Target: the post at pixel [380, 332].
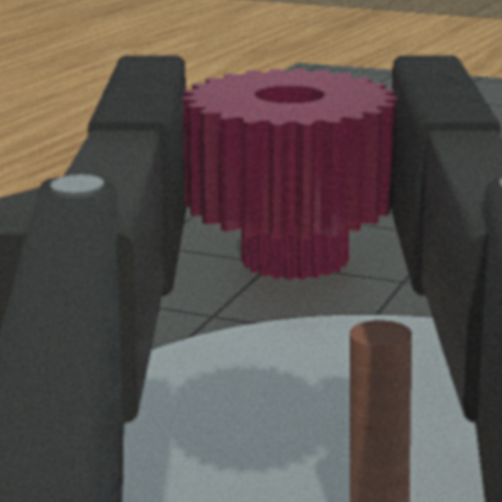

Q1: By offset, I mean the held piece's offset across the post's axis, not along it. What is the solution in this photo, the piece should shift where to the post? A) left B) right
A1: B
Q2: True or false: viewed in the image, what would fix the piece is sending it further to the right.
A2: True
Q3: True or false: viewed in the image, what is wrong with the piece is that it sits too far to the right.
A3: False
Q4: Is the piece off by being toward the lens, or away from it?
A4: Toward the lens, 4 mm.
